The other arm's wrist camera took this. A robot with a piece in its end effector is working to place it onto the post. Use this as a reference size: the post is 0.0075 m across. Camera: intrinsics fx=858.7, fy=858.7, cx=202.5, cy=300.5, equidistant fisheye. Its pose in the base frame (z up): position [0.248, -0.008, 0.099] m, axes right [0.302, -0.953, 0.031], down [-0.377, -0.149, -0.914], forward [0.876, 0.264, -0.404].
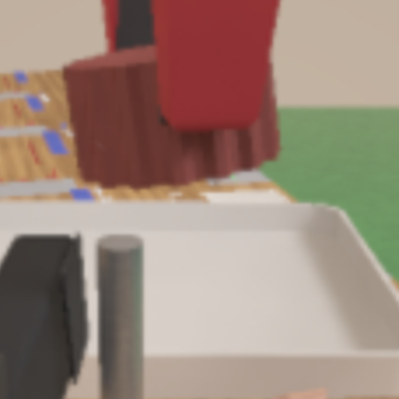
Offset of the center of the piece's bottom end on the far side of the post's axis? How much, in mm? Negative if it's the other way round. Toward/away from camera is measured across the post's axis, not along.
5.2
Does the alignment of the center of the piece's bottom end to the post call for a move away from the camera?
no
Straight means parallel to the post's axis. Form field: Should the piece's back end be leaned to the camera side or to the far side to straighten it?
The back end should be leaned 2° to the camera side.
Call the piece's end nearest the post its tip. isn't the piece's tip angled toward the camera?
yes
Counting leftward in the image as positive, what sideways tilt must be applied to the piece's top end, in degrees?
-9°
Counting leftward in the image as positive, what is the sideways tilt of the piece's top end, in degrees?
9°
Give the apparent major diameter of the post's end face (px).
48 px
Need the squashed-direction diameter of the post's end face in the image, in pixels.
16 px
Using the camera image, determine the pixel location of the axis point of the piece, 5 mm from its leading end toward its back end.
(175, 131)
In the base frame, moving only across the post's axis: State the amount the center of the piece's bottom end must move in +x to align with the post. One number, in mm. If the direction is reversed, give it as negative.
-8.2
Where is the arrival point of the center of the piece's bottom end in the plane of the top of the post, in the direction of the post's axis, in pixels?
(178, 231)
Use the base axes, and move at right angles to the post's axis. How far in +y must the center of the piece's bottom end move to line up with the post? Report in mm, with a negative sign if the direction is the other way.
6.8
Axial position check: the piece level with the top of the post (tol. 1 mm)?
no
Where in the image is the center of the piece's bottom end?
(179, 161)
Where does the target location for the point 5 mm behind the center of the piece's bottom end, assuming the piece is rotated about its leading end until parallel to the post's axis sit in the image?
(180, 131)
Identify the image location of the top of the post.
(120, 241)
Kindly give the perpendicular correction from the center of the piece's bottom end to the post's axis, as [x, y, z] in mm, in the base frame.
[-8.2, 6.8, 0.0]
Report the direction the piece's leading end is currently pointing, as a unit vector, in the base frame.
[0.01, -0.15, -0.99]
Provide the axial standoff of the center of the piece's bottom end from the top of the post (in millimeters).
11.6 mm
